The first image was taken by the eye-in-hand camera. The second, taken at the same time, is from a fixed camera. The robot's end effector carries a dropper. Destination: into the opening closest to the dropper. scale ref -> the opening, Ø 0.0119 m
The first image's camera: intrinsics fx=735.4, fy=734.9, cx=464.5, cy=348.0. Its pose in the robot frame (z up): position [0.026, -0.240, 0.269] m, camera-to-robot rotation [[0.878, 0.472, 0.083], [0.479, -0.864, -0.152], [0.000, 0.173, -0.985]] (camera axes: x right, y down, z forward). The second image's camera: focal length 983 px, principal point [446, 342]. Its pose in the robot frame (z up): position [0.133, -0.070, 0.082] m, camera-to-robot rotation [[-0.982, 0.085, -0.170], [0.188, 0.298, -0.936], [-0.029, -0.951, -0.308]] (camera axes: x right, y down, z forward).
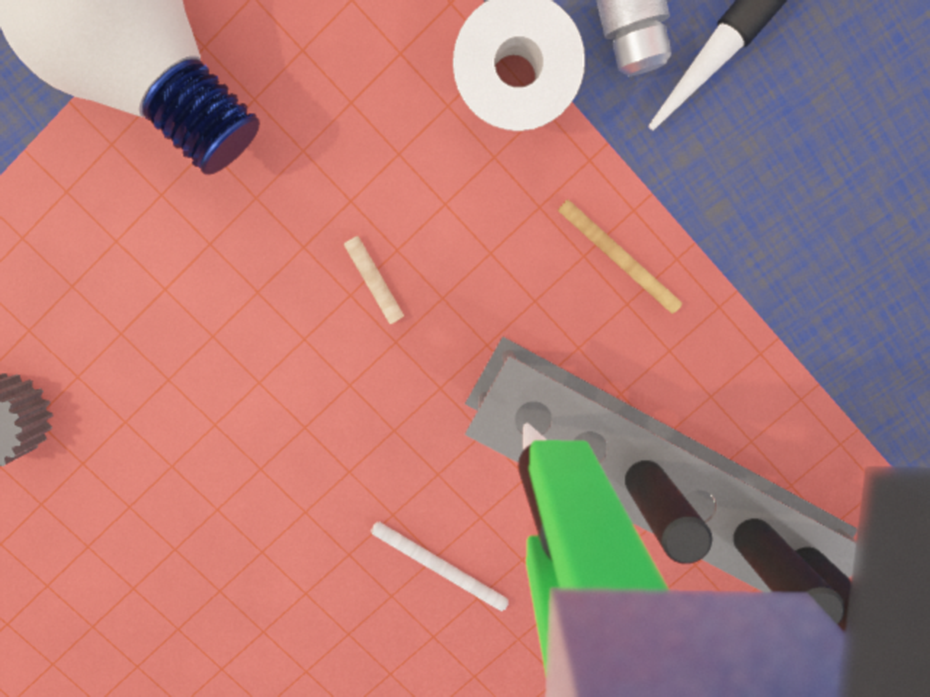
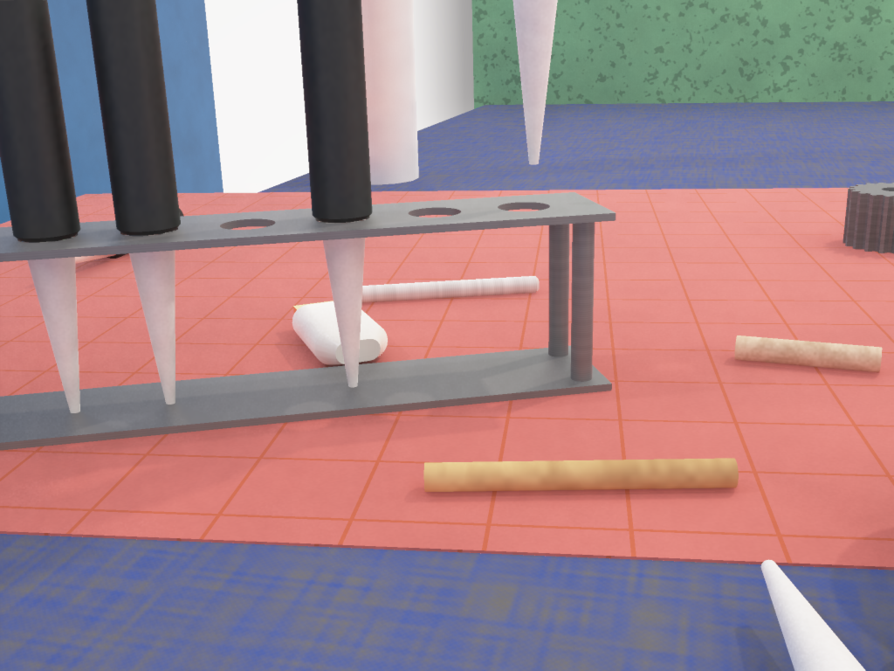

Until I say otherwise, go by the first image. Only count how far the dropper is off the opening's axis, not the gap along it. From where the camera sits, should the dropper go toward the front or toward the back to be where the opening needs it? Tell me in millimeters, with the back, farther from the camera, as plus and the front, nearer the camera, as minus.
+1 mm
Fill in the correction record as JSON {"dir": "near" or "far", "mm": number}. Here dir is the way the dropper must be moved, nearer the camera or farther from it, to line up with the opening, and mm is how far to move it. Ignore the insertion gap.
{"dir": "far", "mm": 1}
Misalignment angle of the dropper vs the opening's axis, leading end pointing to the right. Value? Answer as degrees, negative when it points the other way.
-2
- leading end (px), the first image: [526, 426]
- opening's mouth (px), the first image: [533, 419]
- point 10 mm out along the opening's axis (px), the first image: [536, 428]
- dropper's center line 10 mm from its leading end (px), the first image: [530, 434]
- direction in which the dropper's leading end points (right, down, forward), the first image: [-0.02, -0.14, 0.99]
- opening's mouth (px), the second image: [523, 206]
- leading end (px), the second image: [533, 163]
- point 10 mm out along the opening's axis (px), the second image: [523, 162]
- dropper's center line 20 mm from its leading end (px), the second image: [534, 72]
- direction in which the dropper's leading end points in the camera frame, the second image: [0.02, 0.94, 0.35]
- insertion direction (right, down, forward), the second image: [0.03, 0.95, 0.31]
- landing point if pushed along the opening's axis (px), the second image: [533, 205]
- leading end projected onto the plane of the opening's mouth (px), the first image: [524, 418]
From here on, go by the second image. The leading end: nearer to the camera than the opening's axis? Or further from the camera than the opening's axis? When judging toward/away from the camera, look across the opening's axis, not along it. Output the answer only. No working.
further
